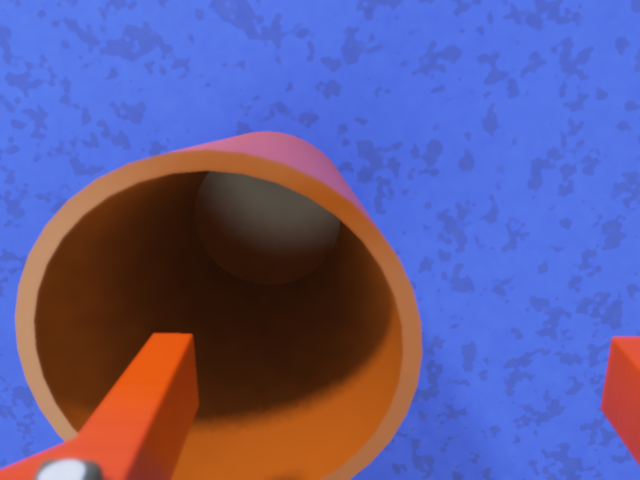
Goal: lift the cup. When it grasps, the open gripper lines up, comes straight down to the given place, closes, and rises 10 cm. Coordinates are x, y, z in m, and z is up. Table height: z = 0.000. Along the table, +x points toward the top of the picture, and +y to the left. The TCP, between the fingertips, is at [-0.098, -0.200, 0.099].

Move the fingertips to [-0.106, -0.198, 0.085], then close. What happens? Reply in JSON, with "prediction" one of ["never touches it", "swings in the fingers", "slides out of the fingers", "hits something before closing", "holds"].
{"prediction": "holds"}

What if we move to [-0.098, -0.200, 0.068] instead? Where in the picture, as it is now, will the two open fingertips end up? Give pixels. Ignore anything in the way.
[226, 296] and [547, 297]

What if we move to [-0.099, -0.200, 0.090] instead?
[207, 348] and [584, 350]

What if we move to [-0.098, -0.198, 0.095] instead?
[189, 359] and [583, 362]
